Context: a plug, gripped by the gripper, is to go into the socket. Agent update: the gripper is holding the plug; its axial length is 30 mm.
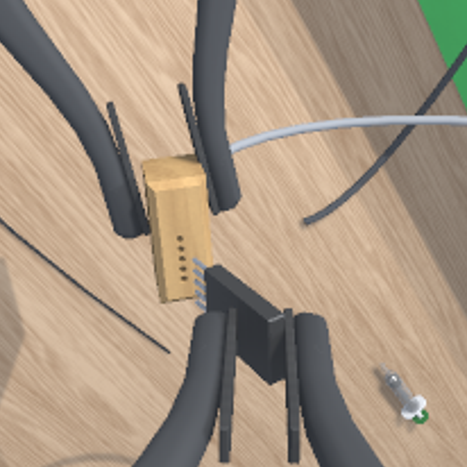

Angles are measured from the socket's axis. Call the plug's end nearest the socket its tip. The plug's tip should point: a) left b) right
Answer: b
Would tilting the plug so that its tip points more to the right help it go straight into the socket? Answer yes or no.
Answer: yes
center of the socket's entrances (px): (181, 259)
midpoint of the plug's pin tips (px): (195, 281)
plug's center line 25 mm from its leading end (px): (262, 338)
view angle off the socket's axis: 28.9°
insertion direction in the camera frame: [-0.23, -0.33, 0.92]
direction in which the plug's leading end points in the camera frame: [-0.55, -0.27, 0.79]
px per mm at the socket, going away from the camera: 3.9
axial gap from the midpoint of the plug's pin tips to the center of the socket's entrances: 11.8 mm
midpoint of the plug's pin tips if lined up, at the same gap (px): (189, 286)
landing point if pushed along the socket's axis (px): (188, 255)
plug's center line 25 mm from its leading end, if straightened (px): (216, 351)
